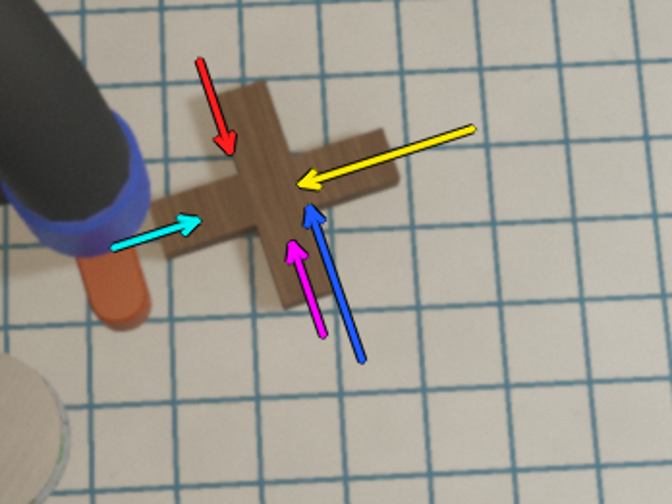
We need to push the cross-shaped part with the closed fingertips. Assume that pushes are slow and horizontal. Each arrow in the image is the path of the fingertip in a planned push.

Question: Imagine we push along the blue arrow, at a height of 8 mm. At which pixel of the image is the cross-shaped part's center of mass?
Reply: [274, 194]

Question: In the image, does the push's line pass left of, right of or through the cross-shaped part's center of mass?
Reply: Right of it

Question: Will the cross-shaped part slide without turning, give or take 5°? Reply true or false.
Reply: false
